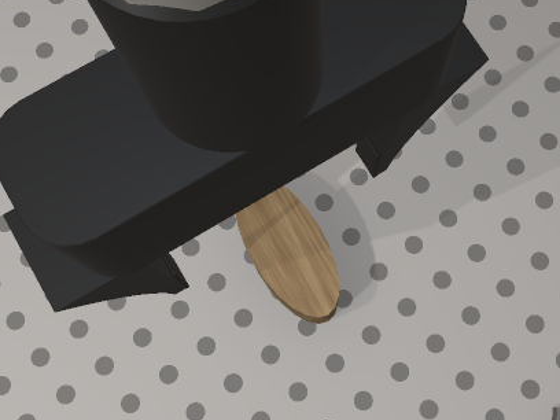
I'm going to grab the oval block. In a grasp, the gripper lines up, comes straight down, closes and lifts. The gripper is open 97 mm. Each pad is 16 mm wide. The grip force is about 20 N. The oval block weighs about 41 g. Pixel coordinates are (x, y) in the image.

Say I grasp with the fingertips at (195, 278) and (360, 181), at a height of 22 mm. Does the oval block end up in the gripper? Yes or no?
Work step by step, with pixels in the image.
Way in: clear.
The fingers overlap it by 7 mm from their tips.
Width at the pads: 36 mm
Once gripped, the pads press on it head-on.
Weight: about 41 g
Center of mass: (287, 249), 10 mm horizontally from the middle of where it's gripped
The pads can hold that.
Answer: Yes
